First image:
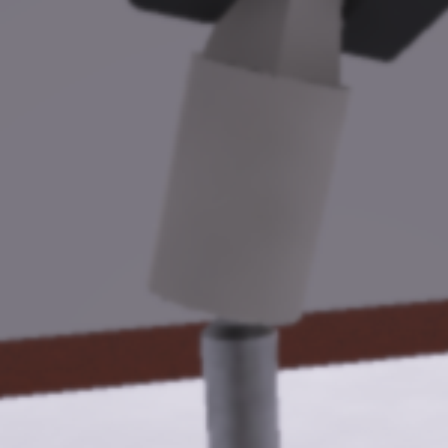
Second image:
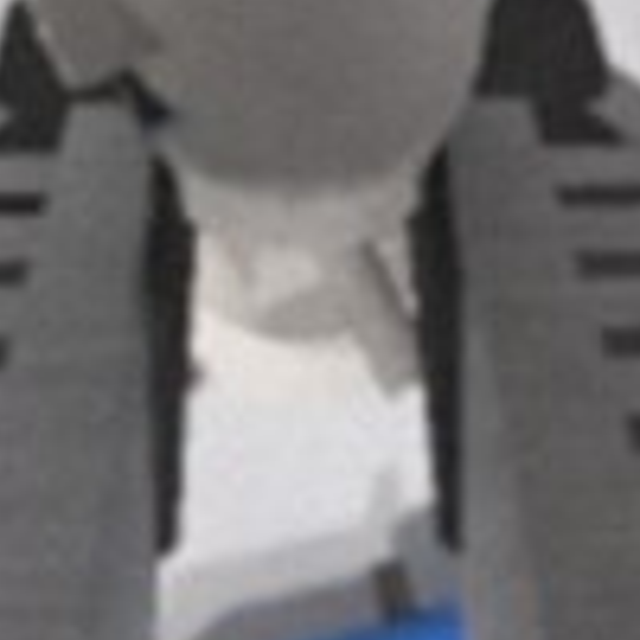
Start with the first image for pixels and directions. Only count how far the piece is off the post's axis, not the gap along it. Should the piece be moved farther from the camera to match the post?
Yes
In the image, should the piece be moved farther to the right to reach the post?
Yes
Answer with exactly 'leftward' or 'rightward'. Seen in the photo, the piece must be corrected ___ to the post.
rightward
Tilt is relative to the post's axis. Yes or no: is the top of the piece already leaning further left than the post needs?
no
